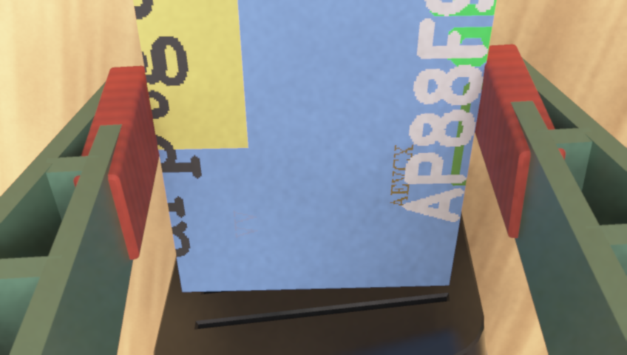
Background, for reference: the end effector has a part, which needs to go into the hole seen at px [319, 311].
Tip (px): (316, 287)
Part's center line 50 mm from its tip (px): (316, 82)
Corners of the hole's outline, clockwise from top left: (201, 322), (442, 295), (443, 300), (200, 327)
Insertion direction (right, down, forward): [0.17, 0.80, 0.58]
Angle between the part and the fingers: 88 deg
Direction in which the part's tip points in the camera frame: [0.00, 0.75, 0.66]
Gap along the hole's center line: 11.1 mm
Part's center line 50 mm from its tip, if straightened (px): (265, 71)

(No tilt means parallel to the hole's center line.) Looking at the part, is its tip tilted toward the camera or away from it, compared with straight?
away

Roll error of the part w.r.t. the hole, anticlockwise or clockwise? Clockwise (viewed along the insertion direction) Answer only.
Anticlockwise

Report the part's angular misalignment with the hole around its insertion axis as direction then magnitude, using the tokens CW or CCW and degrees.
CCW 2

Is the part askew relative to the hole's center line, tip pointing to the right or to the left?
Left

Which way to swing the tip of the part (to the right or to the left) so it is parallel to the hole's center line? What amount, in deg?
Right, 9 deg

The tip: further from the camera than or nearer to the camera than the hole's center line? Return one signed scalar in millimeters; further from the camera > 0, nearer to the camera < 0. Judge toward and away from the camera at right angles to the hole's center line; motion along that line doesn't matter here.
-4.3

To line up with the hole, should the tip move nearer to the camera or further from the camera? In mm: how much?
Further, 4.3 mm
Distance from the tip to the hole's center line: 4.4 mm
